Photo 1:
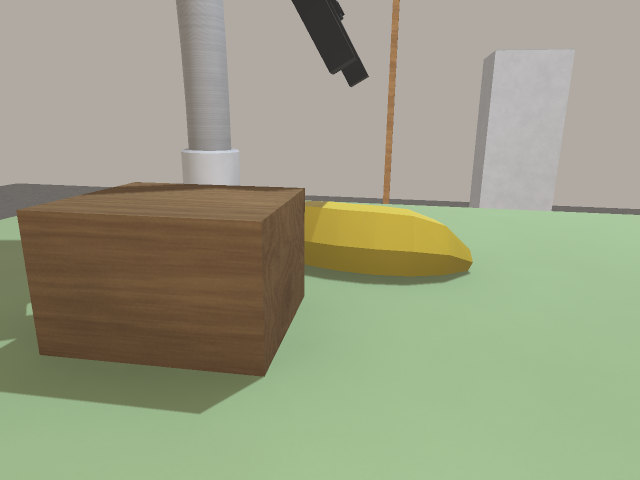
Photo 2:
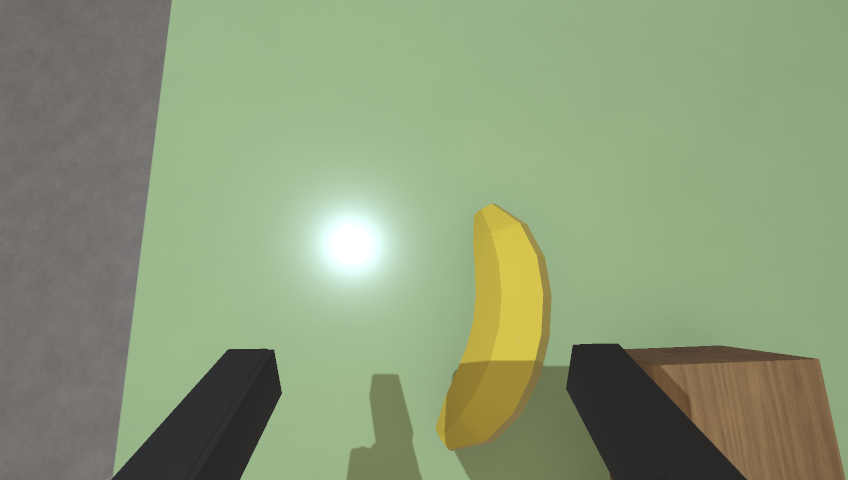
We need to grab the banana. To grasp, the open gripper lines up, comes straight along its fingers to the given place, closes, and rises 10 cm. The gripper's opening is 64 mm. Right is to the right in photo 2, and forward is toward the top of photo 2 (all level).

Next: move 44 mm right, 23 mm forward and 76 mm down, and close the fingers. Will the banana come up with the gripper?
Yes.

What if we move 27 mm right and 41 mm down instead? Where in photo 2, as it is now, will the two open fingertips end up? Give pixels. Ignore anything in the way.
(409, 348) and (601, 345)

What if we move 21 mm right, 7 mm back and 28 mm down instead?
(387, 378) and (604, 375)
